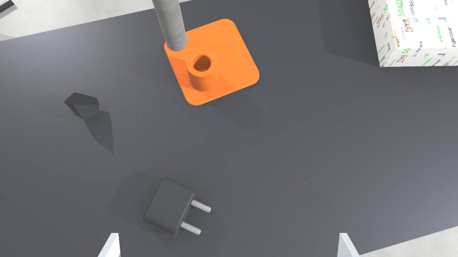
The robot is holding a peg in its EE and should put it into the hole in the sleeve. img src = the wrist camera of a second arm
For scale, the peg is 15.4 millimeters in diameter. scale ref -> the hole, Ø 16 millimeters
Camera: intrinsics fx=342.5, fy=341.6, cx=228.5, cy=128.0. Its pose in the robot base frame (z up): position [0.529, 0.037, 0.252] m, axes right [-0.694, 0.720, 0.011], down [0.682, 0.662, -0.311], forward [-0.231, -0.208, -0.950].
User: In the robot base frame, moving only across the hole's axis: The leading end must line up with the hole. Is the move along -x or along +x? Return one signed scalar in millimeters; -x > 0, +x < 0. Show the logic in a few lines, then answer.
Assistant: Move right ≈ 16.1 mm, along [-0.82, 0.57, 0.00]
Move to the far side ≈ 5.9 mm, along [-0.57, -0.82, 0.00]
x: 16.1 × -0.82 + 5.9 × -0.57 = -16.6 mm
Answer: 16.6
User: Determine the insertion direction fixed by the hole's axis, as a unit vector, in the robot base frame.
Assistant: [0.00, 0.00, -1.00]
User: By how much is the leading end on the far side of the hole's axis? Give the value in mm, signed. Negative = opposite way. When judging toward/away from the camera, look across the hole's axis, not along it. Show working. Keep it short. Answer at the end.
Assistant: Leading end at (177, 43), hole at (201, 62)
Gap along the axis ≈ 44.3 mm
Pushed straight in, it lands at (184, 71)
Its miss has a component of 6.1 px to the near side
Scale that way ≈ 1.04 px/mm
Offset = 6.1 / 1.04 = 5.9 mm
Answer: -5.9
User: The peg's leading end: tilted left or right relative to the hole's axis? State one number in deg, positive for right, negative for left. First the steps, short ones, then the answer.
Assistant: Leading end at (177, 43)
30 mm back along its center line: (170, 18)
If it were straight, that would be at (171, 18)
The difference has a component of 0.8 px left
At about 1.55 px/mm, that's 0.8 / 1.55 = 0.5 mm
Its rear end leans asin(0.5 / 30) = 1° that way, so its leading end points right
Answer: 1
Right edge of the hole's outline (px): (210, 61)
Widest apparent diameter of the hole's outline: 19 px
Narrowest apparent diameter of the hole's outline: 16 px
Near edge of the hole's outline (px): (203, 70)
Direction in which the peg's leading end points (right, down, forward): [0.00, 0.31, 0.95]
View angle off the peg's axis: 33 deg
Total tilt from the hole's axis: 1 deg
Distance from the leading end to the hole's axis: 17.1 mm
